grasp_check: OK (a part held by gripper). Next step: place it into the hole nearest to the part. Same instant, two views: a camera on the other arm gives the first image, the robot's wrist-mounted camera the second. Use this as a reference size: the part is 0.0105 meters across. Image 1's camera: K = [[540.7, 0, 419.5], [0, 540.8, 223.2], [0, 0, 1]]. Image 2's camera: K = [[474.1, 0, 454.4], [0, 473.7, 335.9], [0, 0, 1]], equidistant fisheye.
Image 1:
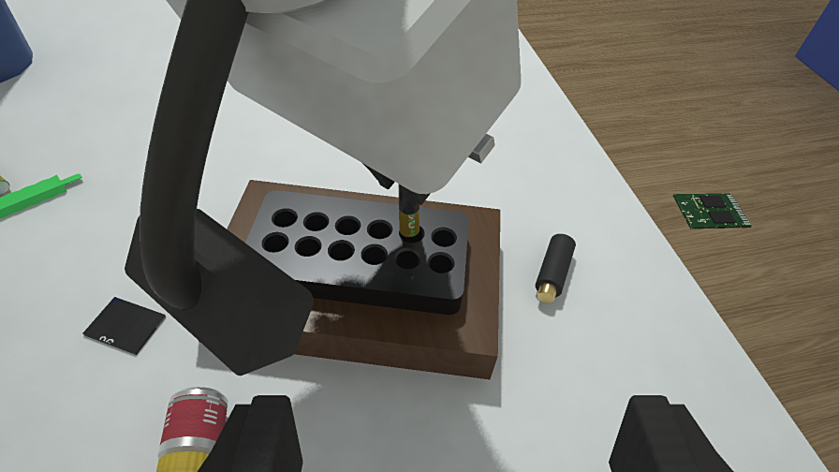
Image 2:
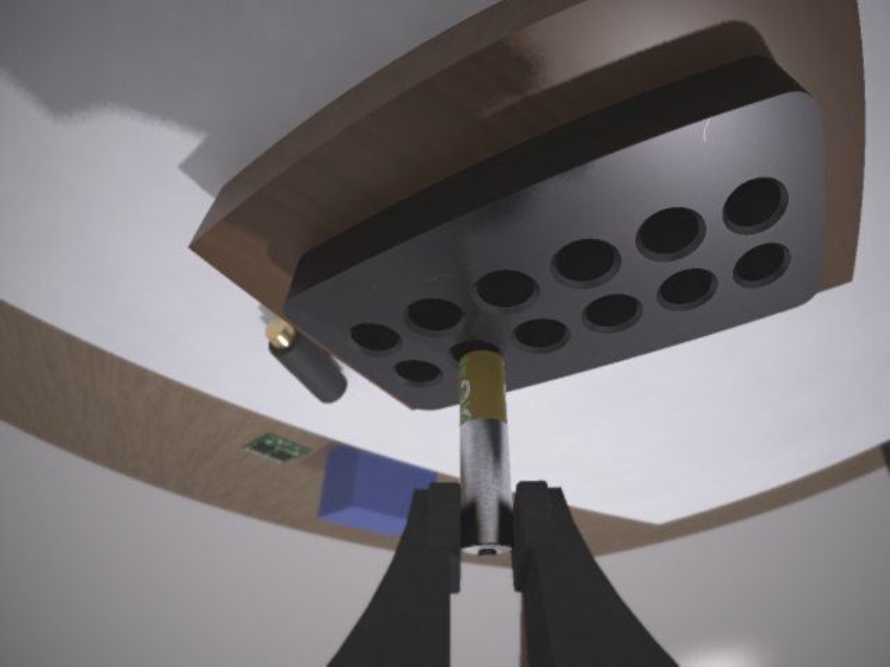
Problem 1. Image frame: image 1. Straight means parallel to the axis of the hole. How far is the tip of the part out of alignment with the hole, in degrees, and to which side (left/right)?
2.5 degrees, right
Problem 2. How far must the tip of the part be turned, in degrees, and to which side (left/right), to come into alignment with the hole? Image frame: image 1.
2.5 degrees, left
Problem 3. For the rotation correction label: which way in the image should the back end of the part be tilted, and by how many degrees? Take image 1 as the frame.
Right, 2.5°
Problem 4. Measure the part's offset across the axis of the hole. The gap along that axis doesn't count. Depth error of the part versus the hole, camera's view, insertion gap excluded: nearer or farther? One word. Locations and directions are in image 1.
farther
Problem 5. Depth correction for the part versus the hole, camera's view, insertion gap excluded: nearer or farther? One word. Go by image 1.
nearer
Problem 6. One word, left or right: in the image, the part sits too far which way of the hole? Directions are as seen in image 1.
left
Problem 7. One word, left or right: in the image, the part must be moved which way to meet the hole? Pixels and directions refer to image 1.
right
